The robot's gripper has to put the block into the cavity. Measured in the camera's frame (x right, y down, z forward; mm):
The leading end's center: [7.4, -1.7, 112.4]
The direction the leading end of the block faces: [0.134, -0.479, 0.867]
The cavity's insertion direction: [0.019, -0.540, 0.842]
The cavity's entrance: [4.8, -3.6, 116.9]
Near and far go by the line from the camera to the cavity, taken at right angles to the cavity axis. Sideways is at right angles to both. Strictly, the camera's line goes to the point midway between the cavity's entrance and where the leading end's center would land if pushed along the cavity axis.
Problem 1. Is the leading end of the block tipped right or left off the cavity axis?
right
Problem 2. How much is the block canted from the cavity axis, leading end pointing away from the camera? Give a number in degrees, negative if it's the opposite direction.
4
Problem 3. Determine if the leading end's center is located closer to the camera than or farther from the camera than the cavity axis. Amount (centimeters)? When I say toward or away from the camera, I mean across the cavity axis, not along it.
closer, 0.06 cm
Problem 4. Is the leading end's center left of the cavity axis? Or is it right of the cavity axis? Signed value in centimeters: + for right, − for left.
0.28
